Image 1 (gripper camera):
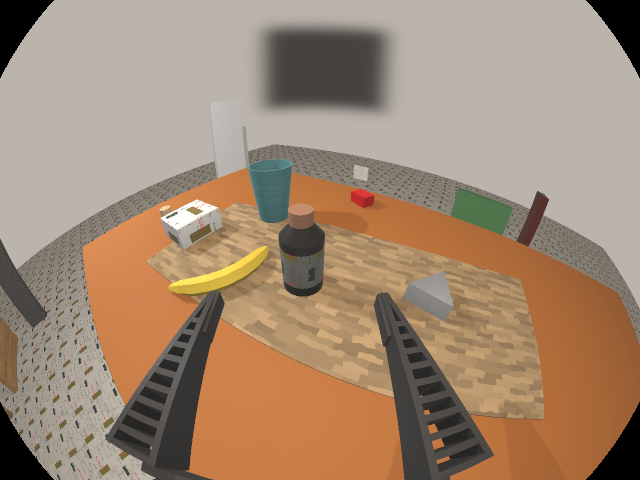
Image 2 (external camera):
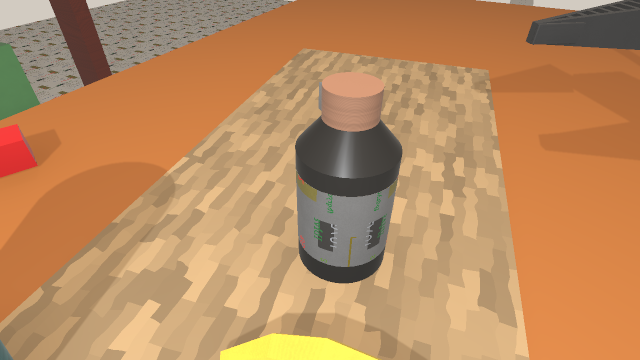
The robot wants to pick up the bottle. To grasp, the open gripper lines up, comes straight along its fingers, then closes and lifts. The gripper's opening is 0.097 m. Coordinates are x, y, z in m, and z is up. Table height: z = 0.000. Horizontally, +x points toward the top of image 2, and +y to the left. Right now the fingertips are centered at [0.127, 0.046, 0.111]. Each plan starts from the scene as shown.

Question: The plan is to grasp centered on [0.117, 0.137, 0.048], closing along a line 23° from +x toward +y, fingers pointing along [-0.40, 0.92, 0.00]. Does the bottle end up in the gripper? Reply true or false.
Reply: false

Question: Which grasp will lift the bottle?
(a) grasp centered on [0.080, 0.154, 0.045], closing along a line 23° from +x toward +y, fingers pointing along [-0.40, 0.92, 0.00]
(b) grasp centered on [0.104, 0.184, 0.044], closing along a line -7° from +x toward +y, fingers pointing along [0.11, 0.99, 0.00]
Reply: (b)

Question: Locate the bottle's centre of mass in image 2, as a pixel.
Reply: [345, 192]
